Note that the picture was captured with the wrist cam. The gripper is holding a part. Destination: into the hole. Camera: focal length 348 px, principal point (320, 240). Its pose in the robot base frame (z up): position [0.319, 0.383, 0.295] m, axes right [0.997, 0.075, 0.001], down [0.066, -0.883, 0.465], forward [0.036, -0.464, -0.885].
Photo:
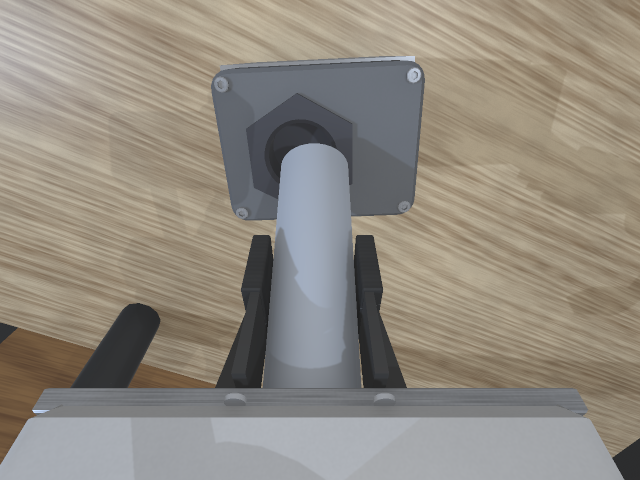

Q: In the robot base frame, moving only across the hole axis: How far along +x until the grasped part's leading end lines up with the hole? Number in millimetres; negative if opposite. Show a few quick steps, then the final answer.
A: Move right ≈ -6.6 mm, along [1.00, -0.05, 0.00]
Move to the far side ≈ -2.5 mm, along [-0.05, -1.00, 0.00]
x: -6.6 × 1.0 + -2.5 × -0.05 = -6.5 mm
Answer: -6.5

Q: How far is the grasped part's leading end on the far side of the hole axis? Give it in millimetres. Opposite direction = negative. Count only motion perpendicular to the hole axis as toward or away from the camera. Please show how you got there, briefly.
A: Tip at (314, 169), hole at (301, 157)
Gap along the axis ≈ 7.3 mm
Pushed straight in, it lands at (314, 164)
Its miss has a component of 5.4 px to the far side
Scale that way ≈ 2.16 px/mm
Offset = 5.4 / 2.16 = 2.5 mm
Answer: 2.5

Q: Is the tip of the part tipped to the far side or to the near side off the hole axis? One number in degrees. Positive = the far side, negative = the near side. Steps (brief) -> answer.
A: If it were straight, the part would be seen about 16° from end-on
It's seen about 46° from end-on
Its tail end leans 46 - 16 = 30° to the far side, so its tip points to the near side
Answer: -30

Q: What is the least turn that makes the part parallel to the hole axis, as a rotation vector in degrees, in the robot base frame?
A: [-29, -2, 0]

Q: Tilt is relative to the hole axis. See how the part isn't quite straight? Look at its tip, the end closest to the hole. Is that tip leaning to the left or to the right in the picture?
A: Left

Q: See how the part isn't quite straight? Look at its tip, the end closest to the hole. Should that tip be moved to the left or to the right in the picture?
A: Right

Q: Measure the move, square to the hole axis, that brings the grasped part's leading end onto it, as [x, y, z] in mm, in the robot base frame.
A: [-6.5, 2.8, 0.0]

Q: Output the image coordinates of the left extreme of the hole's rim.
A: (268, 153)

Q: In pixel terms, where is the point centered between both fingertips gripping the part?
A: (313, 261)

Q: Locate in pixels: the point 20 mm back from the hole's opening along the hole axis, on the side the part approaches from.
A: (298, 170)

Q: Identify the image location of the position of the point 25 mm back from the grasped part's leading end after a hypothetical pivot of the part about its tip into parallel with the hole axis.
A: (313, 188)

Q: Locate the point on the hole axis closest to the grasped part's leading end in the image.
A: (300, 161)
